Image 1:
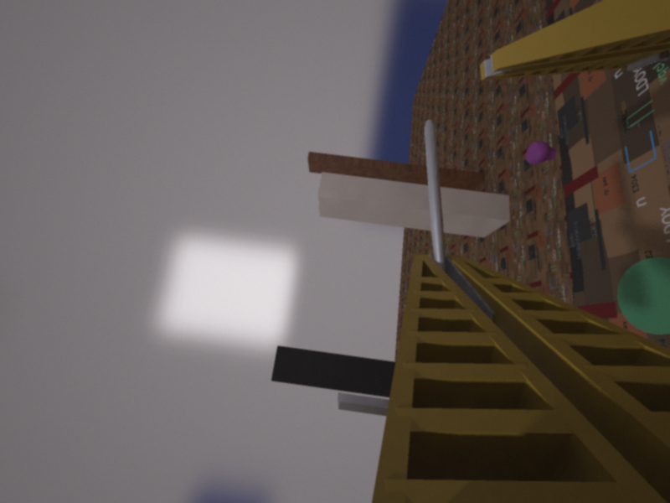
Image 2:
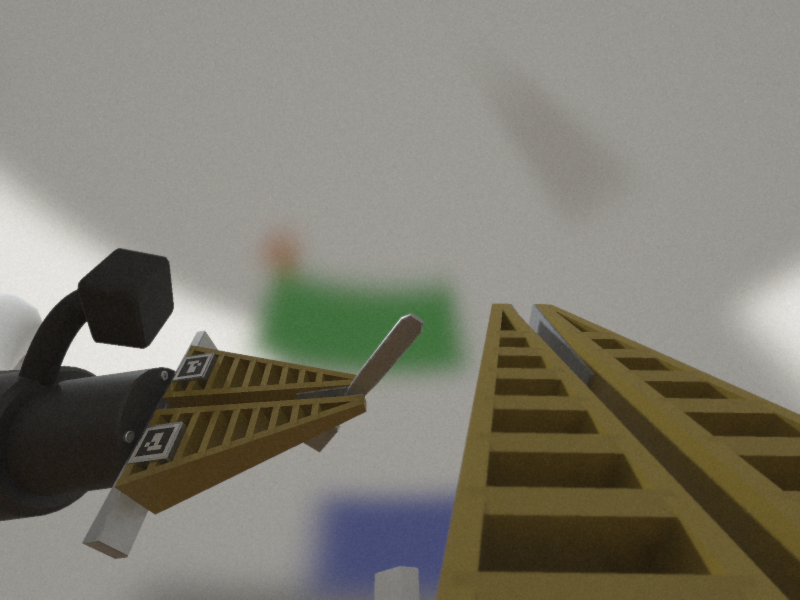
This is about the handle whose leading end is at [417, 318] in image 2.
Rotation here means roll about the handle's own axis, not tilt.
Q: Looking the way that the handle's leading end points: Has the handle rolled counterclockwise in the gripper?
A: Yes
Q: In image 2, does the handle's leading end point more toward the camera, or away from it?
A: Toward
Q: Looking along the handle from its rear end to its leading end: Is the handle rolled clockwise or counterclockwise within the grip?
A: Counterclockwise
